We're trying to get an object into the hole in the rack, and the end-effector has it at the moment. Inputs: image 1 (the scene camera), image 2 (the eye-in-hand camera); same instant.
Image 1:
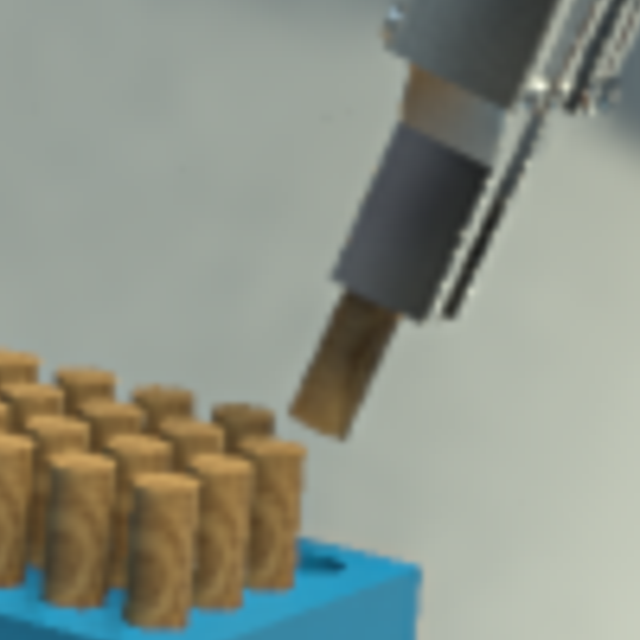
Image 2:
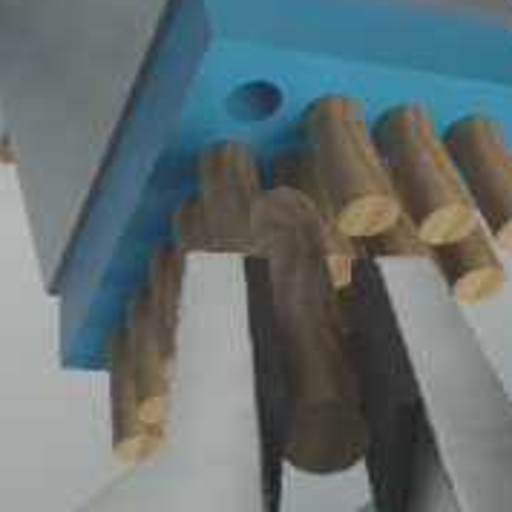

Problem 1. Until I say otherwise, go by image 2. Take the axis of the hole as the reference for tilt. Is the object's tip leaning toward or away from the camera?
It's leaning away from the camera.

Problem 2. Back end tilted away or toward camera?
toward

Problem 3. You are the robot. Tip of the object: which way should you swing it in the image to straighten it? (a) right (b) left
b

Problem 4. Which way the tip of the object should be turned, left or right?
It should be turned to the left.

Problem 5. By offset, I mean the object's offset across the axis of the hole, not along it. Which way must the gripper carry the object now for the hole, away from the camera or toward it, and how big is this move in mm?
Toward the camera, 1.0 mm.

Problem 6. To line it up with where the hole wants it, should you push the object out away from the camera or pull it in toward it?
Pull in
